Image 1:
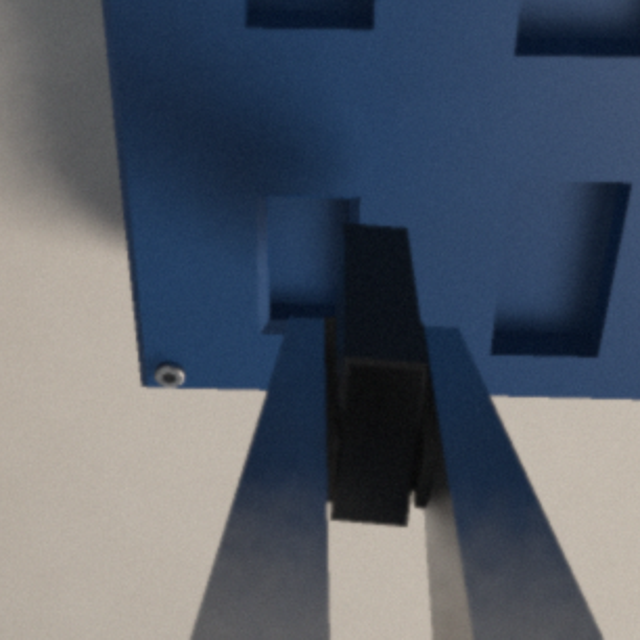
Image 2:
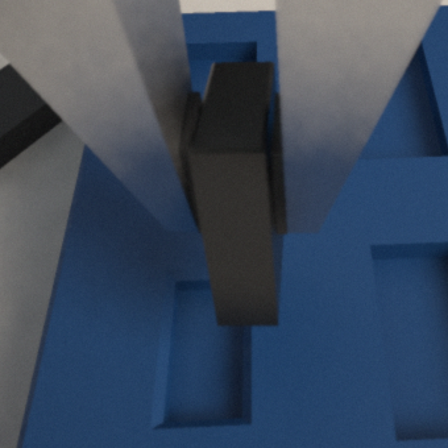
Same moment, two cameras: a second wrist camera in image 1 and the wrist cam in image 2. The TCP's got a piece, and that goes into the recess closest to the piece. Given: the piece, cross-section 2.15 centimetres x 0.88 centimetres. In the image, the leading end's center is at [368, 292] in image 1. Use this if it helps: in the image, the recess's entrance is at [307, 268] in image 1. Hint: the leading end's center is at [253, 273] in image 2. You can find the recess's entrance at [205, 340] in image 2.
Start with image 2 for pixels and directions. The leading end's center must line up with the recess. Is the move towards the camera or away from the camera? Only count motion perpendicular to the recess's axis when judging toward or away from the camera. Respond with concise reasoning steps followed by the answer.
Image 2: leading end at [253, 273], recess at [205, 340]
Image 1: leading end at [368, 292], recess at [307, 268]
Let g be the gap along the axis, d the offset away from image 2's camera, and s the offset to the right in image 2
s ≈ 9.7 mm
In image 2 it looks 7.7 mm out along the axis: 0.44 g + 0.89 d - 0.09 s = 7.7
In image 1 it looks 3.0 mm out along the axis: 0.68 g - 0.72 d - 0.15 s = 3.0
Solving: g = 11.0 mm, d = 4.2 mm
Answer: towards
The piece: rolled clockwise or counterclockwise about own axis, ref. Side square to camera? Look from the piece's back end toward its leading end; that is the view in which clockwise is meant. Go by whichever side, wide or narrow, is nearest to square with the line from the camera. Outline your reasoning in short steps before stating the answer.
Across its leading end, its midline runs from [229, 273] to [278, 273]
Square to the camera, that would run from [229, 276] to [278, 270]
So it's rolled about 9° clockwise
Answer: clockwise
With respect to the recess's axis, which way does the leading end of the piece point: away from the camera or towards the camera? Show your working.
Leading end at [253, 273]
30 mm back along its center line: [236, 112]
If it were straight, that would be at [238, 146]
The difference has a component of 37.7 px away from the camera
At about 5.81 px/mm, that's 37.7 / 5.81 = 6.5 mm
Its back end leans asin(6.5 / 30) = 13° that way, so its leading end points towards the camera
Answer: towards
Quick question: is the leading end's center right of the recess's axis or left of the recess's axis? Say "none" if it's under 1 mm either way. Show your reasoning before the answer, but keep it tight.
Leading end at [253, 273], recess at [205, 340]
Gap along the axis ≈ 11.0 mm
Pushed straight in, it lands at [257, 306]
Its miss has a component of 58.0 px right
Scale that way ≈ 6.0 px/mm
Offset = 58.0 / 6.0 = 9.7 mm
Answer: right
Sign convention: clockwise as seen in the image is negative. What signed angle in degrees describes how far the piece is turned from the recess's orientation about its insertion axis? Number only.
-4
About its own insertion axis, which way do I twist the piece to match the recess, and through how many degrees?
Counterclockwise, through 4 degrees.
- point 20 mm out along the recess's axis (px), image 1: [305, 371]
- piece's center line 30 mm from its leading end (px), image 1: [376, 436]
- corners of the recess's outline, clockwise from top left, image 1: [266, 203], [349, 204], [345, 328], [268, 327]
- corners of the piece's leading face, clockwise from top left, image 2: [235, 229], [281, 229], [275, 325], [221, 325]
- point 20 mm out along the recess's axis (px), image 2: [188, 279]
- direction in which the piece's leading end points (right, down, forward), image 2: [0.03, 0.78, 0.63]
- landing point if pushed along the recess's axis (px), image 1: [365, 239]
